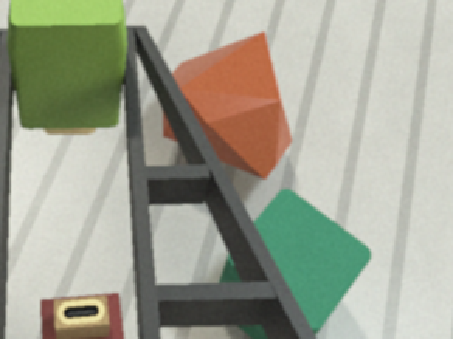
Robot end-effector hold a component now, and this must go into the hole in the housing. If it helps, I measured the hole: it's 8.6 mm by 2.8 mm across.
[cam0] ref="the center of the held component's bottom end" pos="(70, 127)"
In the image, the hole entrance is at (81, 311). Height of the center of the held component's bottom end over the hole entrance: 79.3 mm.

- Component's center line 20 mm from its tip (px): (68, 66)
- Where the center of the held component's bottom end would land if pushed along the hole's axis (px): (80, 300)
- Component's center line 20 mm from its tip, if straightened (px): (65, 51)

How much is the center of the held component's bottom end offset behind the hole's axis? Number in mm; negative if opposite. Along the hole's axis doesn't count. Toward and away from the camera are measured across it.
+3

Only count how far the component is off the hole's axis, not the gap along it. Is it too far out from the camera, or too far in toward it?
Too far out from the camera, 3 mm.

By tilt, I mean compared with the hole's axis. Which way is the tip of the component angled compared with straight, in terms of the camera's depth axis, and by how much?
Away from the camera, 6.7°

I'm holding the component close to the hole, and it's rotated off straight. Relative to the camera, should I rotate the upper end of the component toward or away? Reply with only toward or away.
away

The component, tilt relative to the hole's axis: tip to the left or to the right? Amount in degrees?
0.6° left
